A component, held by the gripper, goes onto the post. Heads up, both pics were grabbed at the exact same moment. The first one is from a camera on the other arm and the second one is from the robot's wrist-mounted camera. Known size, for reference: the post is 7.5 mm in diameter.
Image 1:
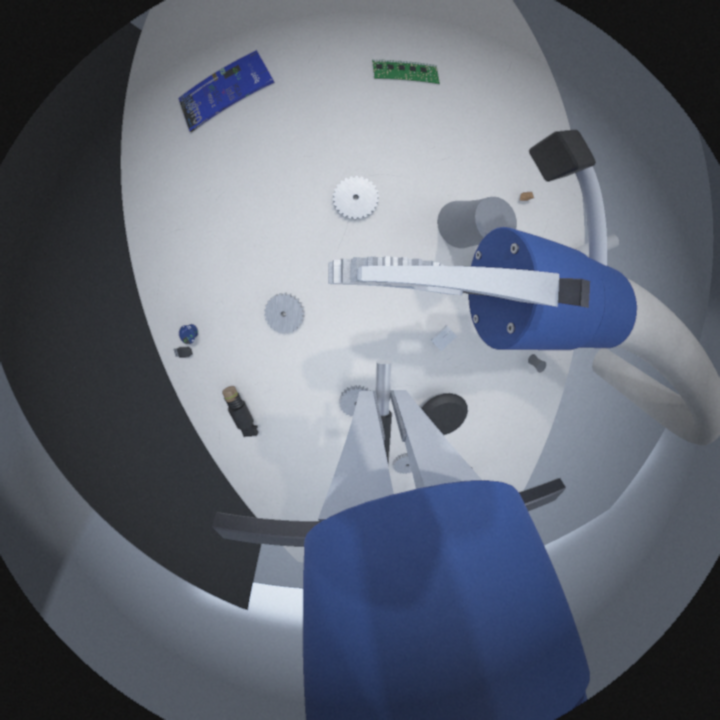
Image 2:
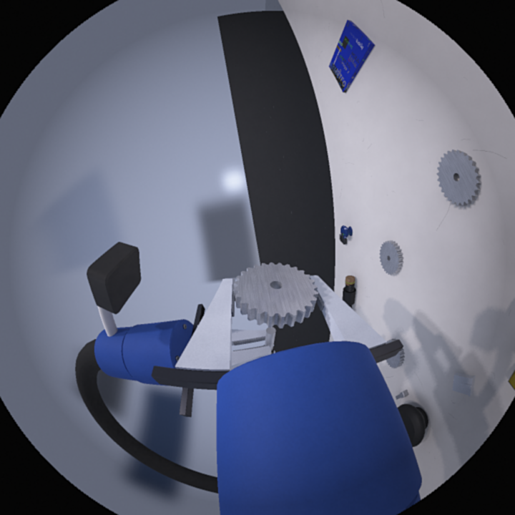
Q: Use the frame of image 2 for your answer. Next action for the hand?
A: It's lined up and straight, so guide it straight on.
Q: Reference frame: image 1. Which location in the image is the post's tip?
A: (383, 361)
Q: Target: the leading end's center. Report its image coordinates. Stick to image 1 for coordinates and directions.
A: (385, 284)
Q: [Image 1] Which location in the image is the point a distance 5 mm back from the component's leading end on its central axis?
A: (385, 273)
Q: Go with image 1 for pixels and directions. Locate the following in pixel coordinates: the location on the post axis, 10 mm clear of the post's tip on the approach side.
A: (384, 341)
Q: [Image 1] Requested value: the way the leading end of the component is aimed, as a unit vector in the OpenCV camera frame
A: [-0.01, 0.96, 0.27]
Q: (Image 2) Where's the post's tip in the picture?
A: (270, 330)
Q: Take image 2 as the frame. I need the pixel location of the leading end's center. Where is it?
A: (275, 296)
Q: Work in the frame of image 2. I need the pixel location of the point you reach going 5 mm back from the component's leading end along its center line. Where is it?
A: (275, 290)
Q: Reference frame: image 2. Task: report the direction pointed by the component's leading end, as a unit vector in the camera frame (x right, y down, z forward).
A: [-0.03, 0.86, 0.50]
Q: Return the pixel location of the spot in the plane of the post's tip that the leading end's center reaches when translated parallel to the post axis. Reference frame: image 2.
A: (270, 330)
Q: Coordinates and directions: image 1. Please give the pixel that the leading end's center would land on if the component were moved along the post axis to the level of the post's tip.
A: (383, 361)
